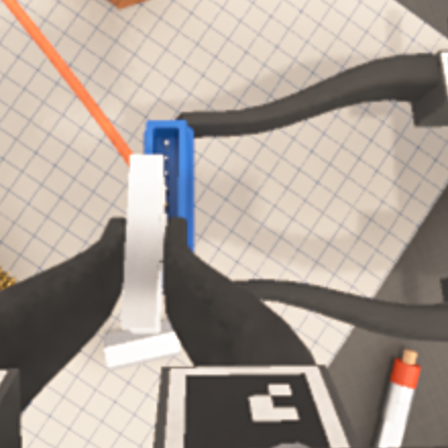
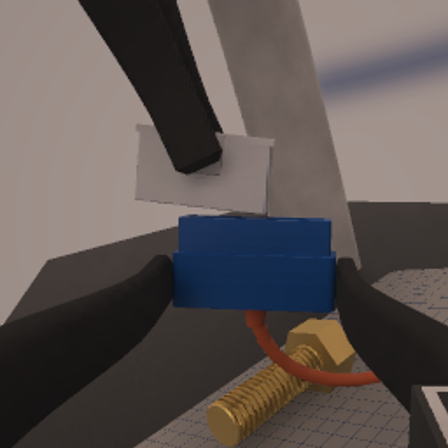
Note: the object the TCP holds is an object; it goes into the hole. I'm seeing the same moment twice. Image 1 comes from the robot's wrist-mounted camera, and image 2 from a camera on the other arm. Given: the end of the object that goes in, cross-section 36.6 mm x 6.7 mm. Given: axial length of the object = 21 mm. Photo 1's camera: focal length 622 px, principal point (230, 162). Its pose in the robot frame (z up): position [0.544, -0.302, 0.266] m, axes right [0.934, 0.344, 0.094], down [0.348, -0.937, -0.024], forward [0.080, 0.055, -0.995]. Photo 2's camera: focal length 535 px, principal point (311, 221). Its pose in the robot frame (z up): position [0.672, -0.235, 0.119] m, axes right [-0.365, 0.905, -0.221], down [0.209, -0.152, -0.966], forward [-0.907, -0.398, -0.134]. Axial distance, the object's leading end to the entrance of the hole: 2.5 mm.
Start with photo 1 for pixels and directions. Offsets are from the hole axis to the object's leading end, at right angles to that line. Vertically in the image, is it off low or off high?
Low
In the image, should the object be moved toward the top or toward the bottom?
Top
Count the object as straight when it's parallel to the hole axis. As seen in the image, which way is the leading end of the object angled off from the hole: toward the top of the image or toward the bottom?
bottom
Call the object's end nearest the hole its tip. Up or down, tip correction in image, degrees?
Up 5.1°
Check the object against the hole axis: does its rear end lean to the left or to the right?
Right
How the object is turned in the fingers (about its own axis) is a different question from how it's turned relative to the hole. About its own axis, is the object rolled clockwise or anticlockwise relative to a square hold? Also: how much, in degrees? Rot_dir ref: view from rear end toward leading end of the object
Clockwise, 0.8 degrees
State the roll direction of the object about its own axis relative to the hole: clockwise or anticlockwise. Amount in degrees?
Clockwise, 0.8 degrees
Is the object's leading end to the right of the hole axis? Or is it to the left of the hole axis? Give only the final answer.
Left
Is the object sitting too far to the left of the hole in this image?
Yes
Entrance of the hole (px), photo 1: (165, 194)
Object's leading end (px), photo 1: (148, 257)
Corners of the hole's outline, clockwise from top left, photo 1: (153, 127), (179, 127), (177, 266), (149, 266)
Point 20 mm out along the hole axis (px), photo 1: (158, 175)
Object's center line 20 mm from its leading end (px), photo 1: (143, 238)
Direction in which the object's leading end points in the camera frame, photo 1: [-0.06, 0.35, 0.94]
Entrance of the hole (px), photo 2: (257, 217)
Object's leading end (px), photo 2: (201, 206)
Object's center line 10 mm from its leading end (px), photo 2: (204, 170)
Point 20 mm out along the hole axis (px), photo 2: (258, 144)
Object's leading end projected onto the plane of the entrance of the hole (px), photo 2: (201, 215)
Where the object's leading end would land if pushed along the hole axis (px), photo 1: (149, 258)
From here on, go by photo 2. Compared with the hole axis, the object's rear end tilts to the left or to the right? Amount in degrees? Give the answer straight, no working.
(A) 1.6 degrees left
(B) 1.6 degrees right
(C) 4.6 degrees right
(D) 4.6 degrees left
C
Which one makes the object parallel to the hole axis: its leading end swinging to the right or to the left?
Right
